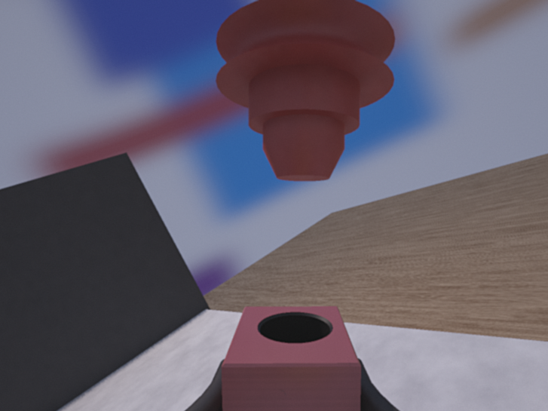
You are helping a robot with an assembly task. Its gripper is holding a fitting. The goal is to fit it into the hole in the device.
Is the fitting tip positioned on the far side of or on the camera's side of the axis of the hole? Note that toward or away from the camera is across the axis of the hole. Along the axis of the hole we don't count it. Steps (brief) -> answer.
Tip at x=303, y=178, hole at x=295, y=325
Gap along the axis ≈ 54.8 mm
Pushed straight in, it lands at x=302, y=343
Its miss has a component of 17.9 px towards the camera
Scale that way ≈ 1.24 px/mm
Offset = 17.9 / 1.24 = 14.4 mm
=> Camera's side

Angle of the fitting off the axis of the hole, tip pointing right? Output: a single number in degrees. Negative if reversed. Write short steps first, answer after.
Tip at x=303, y=178
30 mm back along its center line: x=304, y=82
If it were straight, that would be at x=303, y=79
The difference has a component of 1.2 px right
At about 3.24 px/mm, that's 1.2 / 3.24 = 0.4 mm
Its tail end leans asin(0.4 / 30) = 1° that way, so its tip points left
=> -1

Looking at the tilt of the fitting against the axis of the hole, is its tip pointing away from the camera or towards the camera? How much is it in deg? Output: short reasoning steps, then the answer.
Tip at x=303, y=178
30 mm back along its center line: x=304, y=82
If it were straight, that would be at x=303, y=79
The difference has a component of 2.9 px away from the camera
At about 1.02 px/mm, that's 2.9 / 1.02 = 2.8 mm
Its tail end leans asin(2.8 / 30) = 5° that way, so its tip points towards the camera
=> Towards, 5°

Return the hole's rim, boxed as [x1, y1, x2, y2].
[259, 312, 330, 342]

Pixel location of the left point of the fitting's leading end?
x=276, y=178

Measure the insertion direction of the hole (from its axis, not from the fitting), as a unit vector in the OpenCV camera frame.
[0.00, 0.99, 0.12]

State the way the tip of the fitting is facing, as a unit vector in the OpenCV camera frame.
[-0.01, 1.00, 0.03]

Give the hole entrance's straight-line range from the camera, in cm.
13.1 cm

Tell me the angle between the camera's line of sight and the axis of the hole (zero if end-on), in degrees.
67°
